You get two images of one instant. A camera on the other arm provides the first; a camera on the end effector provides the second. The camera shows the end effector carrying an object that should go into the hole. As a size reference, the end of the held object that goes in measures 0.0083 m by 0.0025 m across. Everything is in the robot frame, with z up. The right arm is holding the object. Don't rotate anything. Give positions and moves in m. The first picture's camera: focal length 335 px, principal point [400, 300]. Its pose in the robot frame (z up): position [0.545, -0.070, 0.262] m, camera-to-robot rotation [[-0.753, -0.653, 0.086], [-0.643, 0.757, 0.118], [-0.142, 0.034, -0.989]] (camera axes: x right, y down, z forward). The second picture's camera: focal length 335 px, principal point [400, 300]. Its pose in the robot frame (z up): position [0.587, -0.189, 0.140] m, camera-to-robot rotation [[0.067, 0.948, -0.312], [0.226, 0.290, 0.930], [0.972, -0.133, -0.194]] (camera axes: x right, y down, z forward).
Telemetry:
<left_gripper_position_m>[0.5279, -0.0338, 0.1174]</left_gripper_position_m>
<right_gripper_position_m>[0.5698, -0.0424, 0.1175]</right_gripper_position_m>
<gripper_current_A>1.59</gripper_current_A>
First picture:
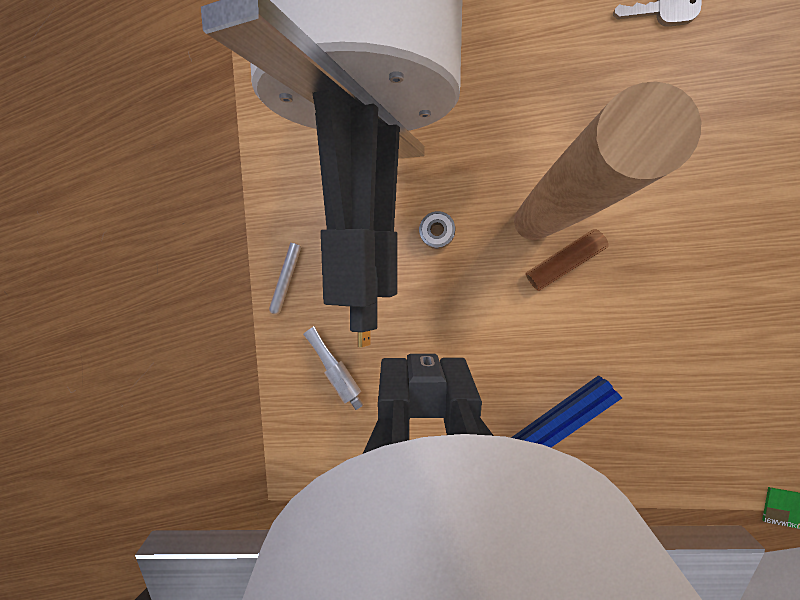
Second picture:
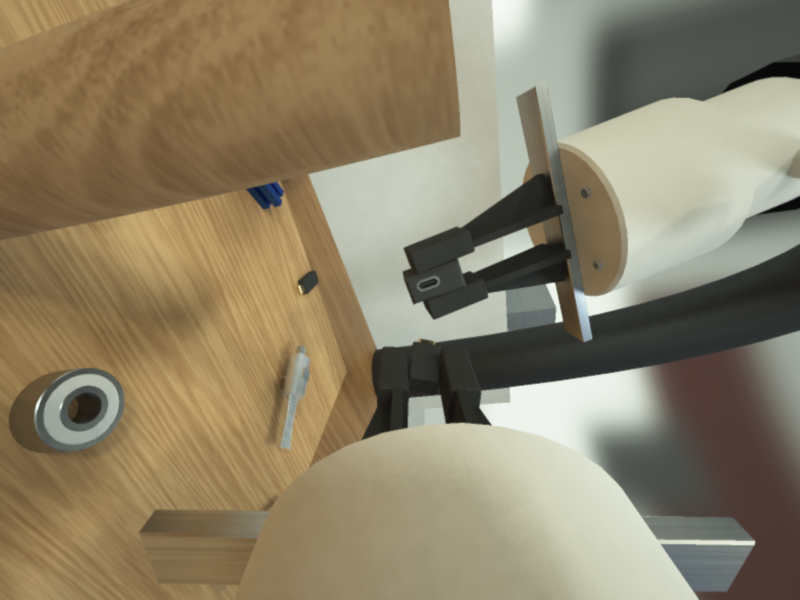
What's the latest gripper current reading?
1.59 A
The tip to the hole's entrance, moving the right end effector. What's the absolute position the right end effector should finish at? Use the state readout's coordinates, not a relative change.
[0.5454, -0.0572, 0.1230]
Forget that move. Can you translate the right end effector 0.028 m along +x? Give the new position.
[0.5978, -0.0424, 0.1175]
